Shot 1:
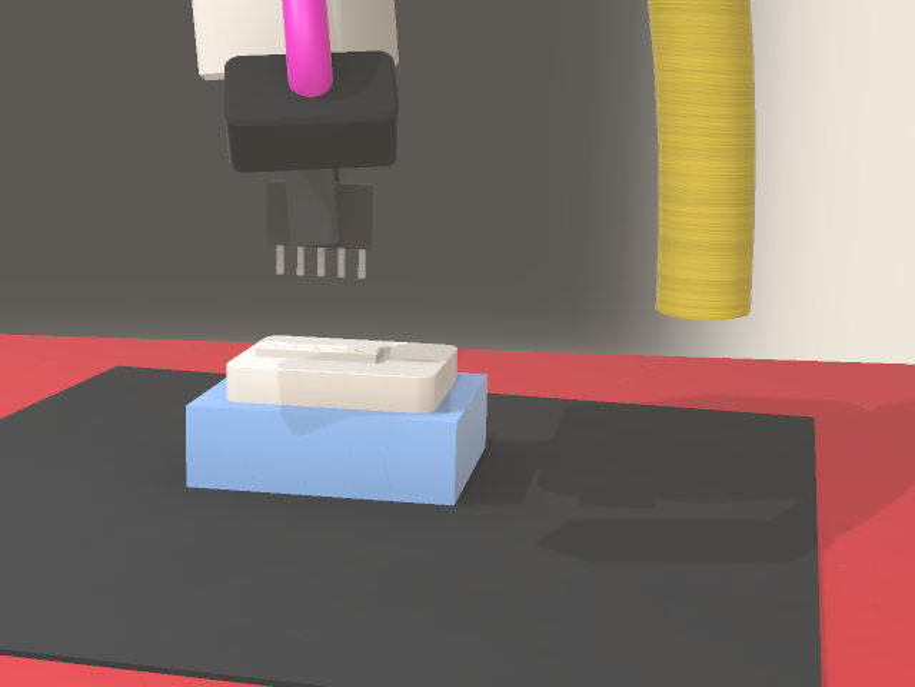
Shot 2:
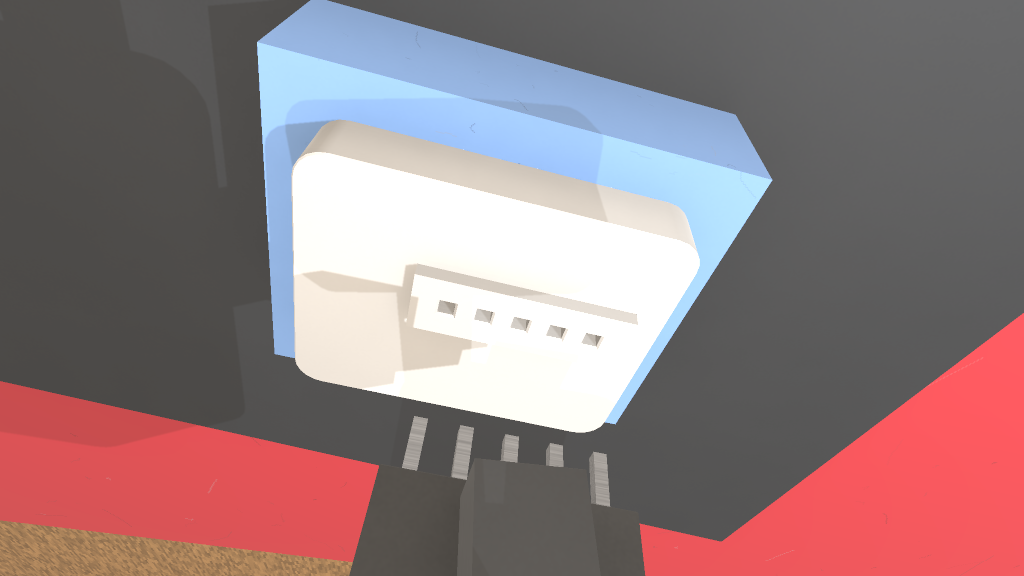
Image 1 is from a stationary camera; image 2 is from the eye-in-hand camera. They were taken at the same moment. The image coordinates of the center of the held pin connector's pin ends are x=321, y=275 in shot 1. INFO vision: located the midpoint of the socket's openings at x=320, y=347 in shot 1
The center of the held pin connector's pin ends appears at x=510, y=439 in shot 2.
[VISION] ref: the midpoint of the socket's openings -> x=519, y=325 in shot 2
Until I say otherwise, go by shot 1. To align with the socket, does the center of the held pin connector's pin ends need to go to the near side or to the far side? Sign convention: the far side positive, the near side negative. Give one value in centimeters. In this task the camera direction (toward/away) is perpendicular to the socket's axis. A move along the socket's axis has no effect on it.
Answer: 0.0
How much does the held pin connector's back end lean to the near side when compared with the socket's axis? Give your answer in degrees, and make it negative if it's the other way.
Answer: 0
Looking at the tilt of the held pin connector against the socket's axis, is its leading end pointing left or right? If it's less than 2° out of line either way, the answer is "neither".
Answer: neither
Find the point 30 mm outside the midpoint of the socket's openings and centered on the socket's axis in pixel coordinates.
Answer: x=321, y=270
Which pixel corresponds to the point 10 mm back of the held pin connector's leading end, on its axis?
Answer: x=321, y=249
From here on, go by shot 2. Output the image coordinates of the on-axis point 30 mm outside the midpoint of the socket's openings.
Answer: x=510, y=449
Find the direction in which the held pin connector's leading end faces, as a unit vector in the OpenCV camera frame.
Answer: [0.06, -0.65, 0.75]
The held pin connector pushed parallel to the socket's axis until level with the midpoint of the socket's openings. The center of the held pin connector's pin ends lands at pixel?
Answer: x=519, y=325
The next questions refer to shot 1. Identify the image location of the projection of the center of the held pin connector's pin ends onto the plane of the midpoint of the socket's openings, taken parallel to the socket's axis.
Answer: x=320, y=347
